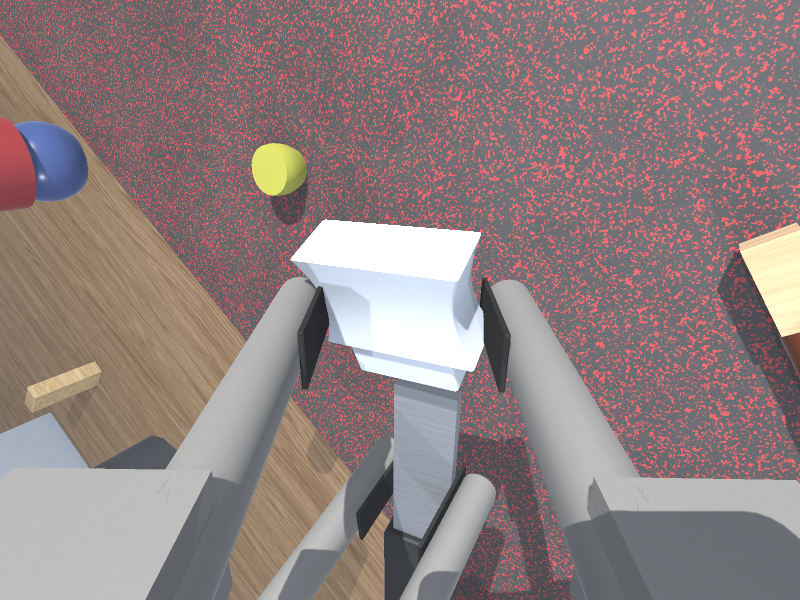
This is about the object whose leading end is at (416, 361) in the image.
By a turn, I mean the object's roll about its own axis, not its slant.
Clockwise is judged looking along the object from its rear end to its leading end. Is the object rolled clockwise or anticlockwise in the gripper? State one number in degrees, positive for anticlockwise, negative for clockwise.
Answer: -23
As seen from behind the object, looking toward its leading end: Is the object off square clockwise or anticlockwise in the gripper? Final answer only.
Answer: clockwise
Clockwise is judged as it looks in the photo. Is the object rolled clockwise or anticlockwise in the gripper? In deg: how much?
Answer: clockwise, 23°
